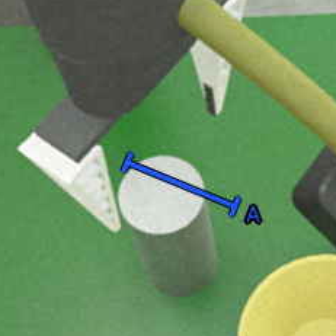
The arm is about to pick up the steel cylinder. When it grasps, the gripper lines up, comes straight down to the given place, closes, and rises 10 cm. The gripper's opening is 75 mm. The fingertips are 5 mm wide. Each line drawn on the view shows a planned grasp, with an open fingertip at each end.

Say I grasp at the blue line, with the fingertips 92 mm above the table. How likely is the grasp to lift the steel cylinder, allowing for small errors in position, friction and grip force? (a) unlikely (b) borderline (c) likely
a
